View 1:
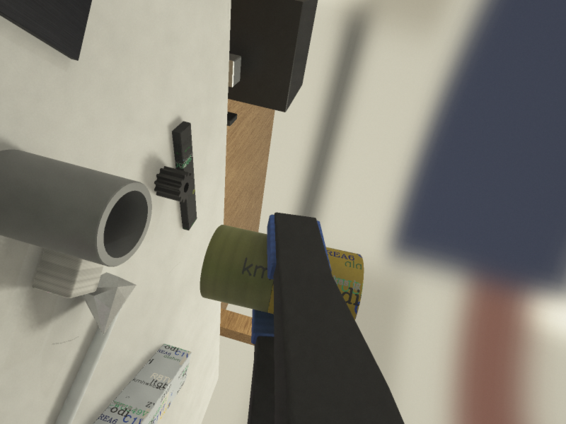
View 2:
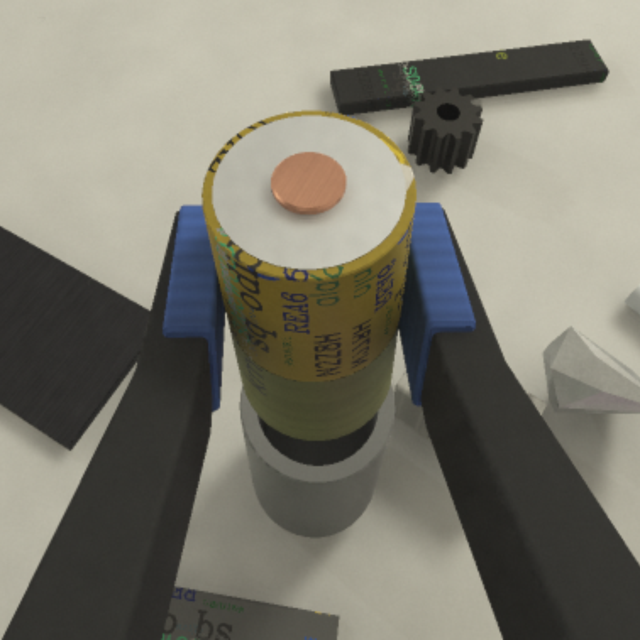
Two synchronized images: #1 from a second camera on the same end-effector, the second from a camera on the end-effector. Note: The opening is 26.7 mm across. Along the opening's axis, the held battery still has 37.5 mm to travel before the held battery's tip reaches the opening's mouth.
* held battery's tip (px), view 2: (316,364)
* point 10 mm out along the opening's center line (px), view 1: (152,231)
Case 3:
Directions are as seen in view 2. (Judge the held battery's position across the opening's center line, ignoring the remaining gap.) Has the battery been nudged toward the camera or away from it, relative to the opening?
Toward it
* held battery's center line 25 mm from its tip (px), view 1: (282,275)
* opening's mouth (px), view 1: (127,224)
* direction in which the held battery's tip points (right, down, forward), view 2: [0.03, 0.67, 0.74]
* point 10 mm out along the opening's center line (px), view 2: (318,383)
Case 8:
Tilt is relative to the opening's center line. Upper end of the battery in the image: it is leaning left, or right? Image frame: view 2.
left
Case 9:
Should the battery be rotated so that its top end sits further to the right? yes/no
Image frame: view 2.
yes
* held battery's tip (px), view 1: (213,260)
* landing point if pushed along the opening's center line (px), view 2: (313,434)
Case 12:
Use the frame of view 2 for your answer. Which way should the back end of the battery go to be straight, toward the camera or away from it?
Toward the camera, by 2.1°.
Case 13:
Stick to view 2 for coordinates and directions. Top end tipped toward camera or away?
away
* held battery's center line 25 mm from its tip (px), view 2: (313,290)
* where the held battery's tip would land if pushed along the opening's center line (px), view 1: (115,232)
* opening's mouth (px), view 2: (317,401)
